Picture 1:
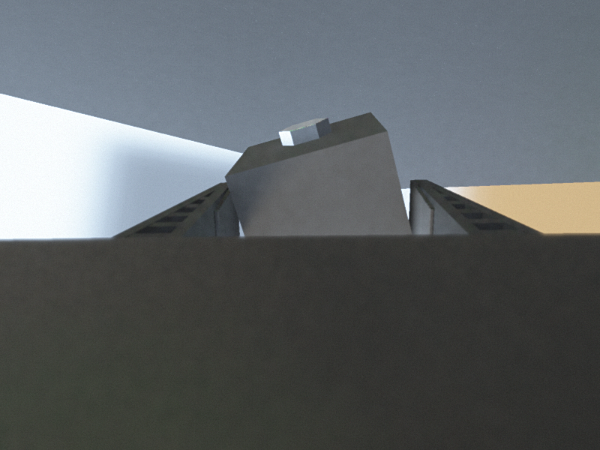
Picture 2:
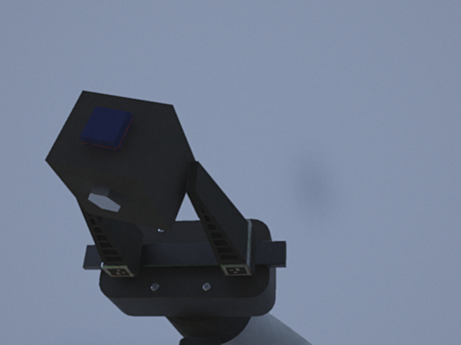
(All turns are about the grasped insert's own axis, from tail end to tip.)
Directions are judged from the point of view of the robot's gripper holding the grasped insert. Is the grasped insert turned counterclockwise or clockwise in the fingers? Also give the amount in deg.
Counterclockwise, 15°
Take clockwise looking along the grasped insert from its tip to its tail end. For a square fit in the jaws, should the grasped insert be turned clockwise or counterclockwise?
Counterclockwise
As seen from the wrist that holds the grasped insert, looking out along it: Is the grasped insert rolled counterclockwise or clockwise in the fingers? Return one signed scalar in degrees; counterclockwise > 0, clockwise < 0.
15
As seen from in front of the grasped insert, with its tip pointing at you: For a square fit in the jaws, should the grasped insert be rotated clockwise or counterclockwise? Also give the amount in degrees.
Counterclockwise, 15°
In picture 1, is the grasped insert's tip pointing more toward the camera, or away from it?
Away
